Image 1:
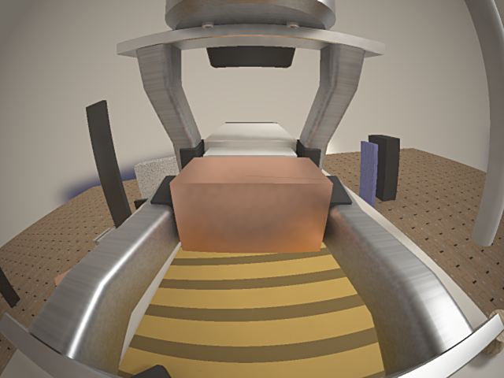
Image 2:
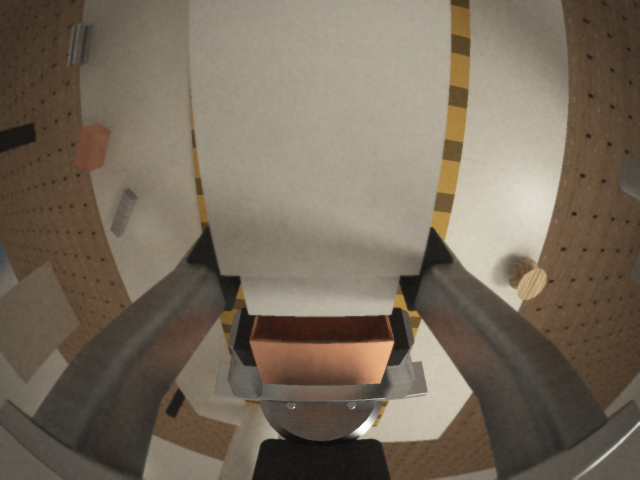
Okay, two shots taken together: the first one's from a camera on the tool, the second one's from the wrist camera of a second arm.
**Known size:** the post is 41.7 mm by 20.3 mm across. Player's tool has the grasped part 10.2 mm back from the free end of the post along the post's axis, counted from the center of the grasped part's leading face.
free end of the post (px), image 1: (250, 176)
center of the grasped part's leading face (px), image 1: (251, 185)
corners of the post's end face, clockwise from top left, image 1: (203, 155), (297, 155), (293, 196), (206, 196)
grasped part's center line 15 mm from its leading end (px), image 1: (251, 202)
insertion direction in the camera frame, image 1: [0.00, -0.40, 0.92]
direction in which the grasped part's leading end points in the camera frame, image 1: [0.00, -0.40, 0.92]
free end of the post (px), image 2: (320, 293)
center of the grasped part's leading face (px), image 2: (321, 315)
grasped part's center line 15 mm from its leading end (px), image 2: (321, 342)
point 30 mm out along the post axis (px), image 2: (320, 349)
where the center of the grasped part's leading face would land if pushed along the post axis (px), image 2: (322, 293)
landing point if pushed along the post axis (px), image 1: (251, 176)
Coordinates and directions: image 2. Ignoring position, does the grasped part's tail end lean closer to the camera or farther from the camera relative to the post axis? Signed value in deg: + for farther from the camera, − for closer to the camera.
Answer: 0
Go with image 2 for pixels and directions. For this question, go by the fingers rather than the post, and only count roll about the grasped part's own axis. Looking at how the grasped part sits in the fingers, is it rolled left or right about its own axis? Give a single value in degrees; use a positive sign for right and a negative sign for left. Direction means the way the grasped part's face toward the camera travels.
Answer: 0
